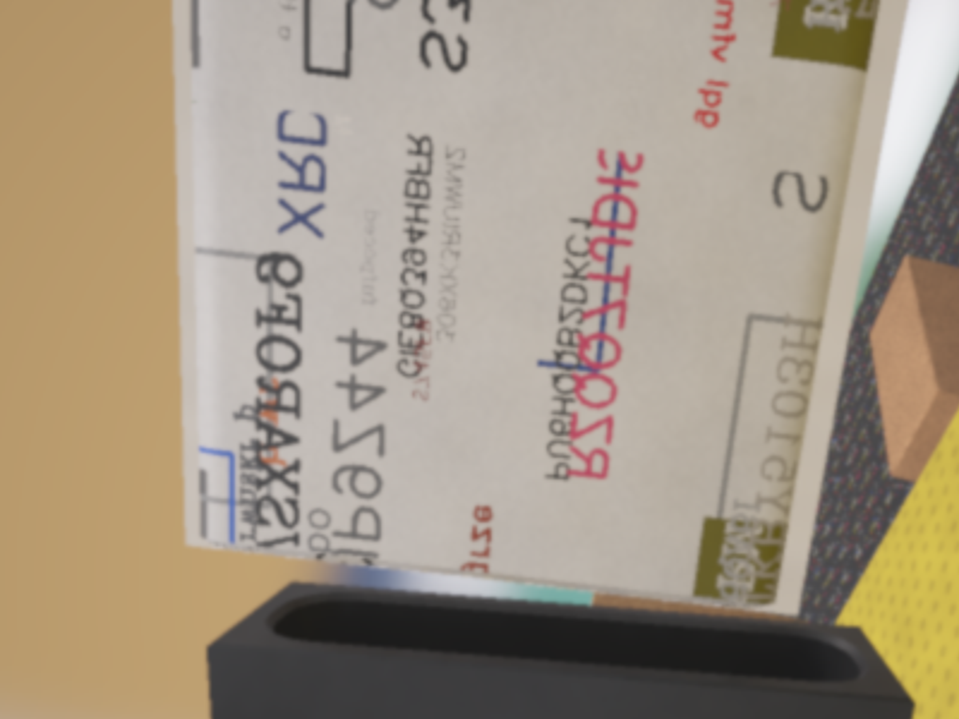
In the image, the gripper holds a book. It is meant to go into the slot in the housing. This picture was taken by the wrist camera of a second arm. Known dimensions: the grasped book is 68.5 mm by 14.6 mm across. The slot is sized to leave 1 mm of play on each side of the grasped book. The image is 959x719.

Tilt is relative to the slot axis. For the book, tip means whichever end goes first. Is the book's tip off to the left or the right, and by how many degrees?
The left, 2°

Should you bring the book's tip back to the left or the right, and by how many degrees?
The right, 2°

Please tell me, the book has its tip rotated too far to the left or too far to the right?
Too far to the left.

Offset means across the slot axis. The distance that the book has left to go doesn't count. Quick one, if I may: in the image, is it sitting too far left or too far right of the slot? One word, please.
left

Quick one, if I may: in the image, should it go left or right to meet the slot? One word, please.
right
